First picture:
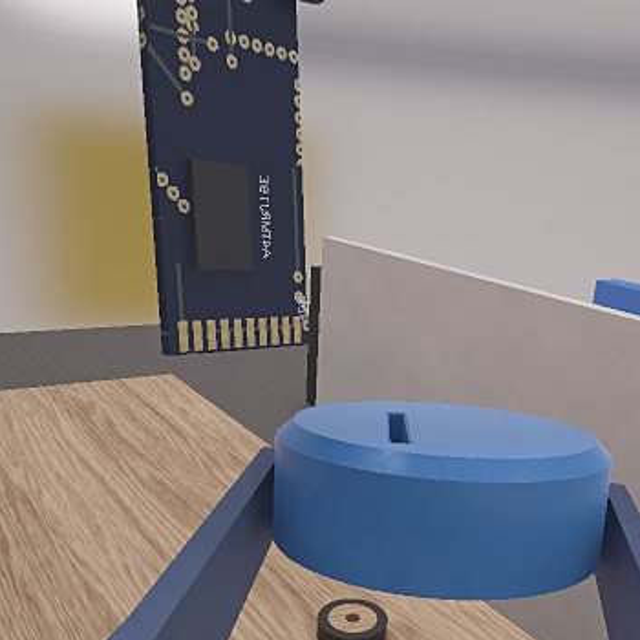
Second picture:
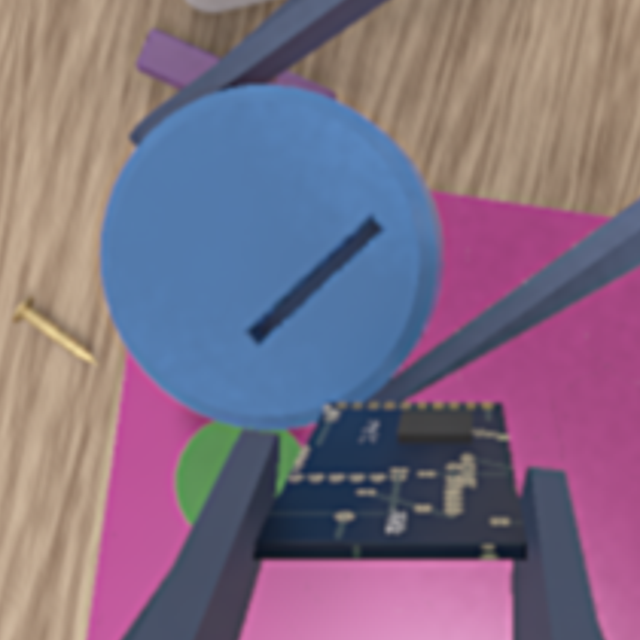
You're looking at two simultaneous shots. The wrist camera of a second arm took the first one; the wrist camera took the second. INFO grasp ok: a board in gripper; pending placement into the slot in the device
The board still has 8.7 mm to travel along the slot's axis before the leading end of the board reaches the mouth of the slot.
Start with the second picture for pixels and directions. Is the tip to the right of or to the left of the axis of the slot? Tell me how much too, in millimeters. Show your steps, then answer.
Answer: Tip at (414,408), slot at (314,281)
Gap along the axis ≈ 8.7 mm
Pushed straight in, it lands at (420,399)
Its miss has a component of 106.5 px right
Scale that way ≈ 7.52 px/mm
Offset = 106.5 / 7.52 = 14.2 mm
Answer: 14.2 mm right

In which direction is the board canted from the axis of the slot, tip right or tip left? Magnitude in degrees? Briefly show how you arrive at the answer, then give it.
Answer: Tip at (414,408)
50 mm back along its center line: (394,524)
If it were straight, that would be at (360,491)
The difference has a component of 32.7 px right
At about 11.55 px/mm, that's 32.7 / 11.55 = 2.8 mm
Its rear end leans asin(2.8 / 50) = 3° that way, so its tip points left
Answer: 3° left

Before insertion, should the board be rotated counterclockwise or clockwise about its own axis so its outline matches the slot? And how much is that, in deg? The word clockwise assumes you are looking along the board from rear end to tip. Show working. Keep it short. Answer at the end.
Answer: Across its tip, its midline runs from (327,408) to (502,408)
Matched to the slot, that would run from (350,465) to (480,350)
So it's rolled about 42° clockwise
Answer: 42° counterclockwise

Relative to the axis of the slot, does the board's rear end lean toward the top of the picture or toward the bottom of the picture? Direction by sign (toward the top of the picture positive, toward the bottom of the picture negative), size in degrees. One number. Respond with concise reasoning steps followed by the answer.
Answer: Tip at (414,408)
50 mm back along its center line: (394,524)
If it were straight, that would be at (360,491)
The difference has a component of 32.4 px toward the bottom of the picture
At about 11.39 px/mm, that's 32.4 / 11.39 = 2.8 mm
Its rear end leans asin(2.8 / 50) = 3° that way, so its tip points toward the top of the picture
Answer: -3

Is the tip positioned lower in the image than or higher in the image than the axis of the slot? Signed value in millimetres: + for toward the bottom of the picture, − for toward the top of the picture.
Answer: 15.4

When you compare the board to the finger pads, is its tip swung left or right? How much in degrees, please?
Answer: 1° right

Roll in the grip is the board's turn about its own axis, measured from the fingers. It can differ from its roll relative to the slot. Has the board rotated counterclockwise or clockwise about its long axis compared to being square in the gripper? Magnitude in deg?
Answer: 8° counterclockwise
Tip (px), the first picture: (241,349)
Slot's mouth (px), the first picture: (397,426)
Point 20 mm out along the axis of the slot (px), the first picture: (408,273)
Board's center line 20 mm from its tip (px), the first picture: (232,188)
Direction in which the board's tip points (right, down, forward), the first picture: [0.01, 0.98, 0.20]
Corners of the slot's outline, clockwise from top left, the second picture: (246,332), (371,216), (382,229), (258,345)
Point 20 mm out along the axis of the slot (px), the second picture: (284,288)
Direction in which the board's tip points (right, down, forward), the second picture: [0.05, -0.19, 0.98]
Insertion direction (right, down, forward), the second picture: [0.11, -0.13, 0.99]
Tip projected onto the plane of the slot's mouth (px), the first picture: (239,416)
